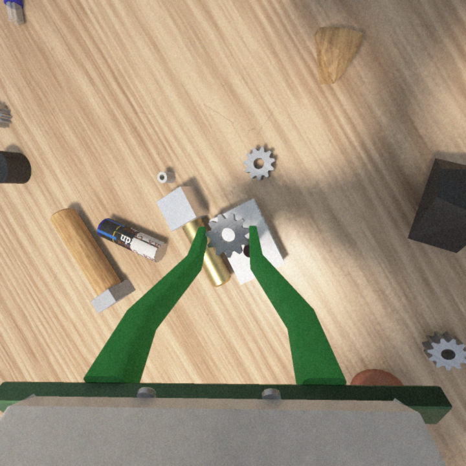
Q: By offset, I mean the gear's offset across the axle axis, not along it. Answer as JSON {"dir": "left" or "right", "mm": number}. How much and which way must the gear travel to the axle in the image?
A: {"dir": "right", "mm": 12.7}
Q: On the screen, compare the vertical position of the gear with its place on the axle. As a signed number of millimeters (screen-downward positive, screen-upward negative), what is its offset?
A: -11.2 mm
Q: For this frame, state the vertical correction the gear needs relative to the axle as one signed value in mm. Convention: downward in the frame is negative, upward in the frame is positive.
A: -11.2 mm
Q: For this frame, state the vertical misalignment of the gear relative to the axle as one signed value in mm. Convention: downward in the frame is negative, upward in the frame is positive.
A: +11.2 mm
